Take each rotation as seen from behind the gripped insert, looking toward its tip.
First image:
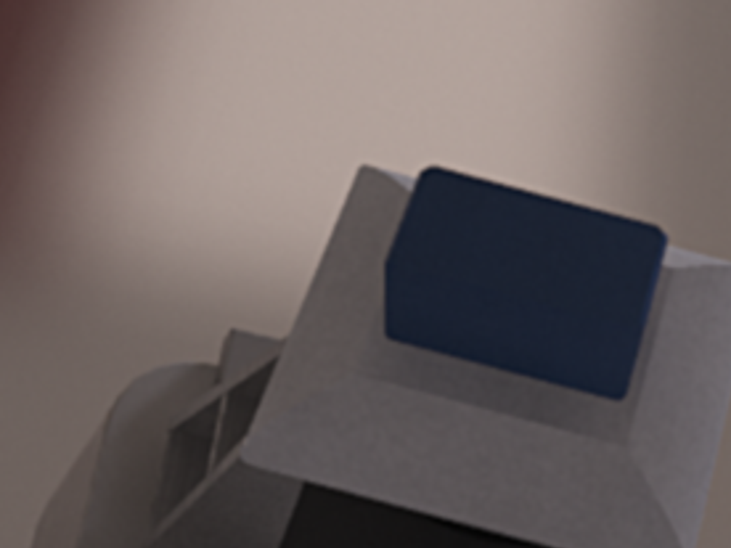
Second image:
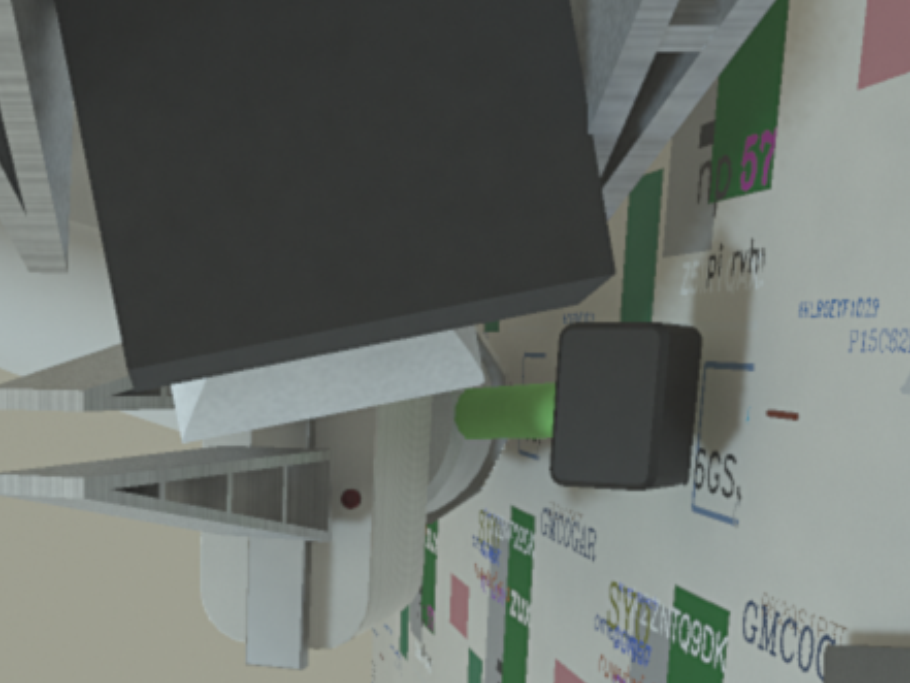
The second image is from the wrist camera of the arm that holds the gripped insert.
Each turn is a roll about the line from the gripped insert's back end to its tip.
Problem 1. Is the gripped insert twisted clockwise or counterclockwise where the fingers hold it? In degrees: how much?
Counterclockwise, 11 degrees
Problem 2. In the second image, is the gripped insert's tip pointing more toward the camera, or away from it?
Away
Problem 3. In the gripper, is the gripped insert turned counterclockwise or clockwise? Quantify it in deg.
Counterclockwise, 11 degrees
